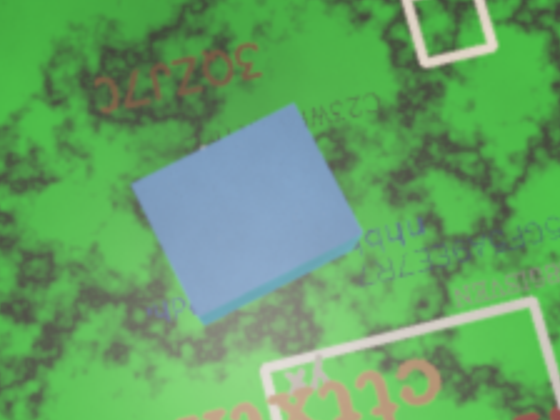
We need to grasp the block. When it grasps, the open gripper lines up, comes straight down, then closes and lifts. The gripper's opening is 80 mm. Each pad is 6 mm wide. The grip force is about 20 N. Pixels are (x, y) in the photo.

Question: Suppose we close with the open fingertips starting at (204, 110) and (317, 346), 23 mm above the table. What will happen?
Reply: It's held firmly, and lifts cleanly.
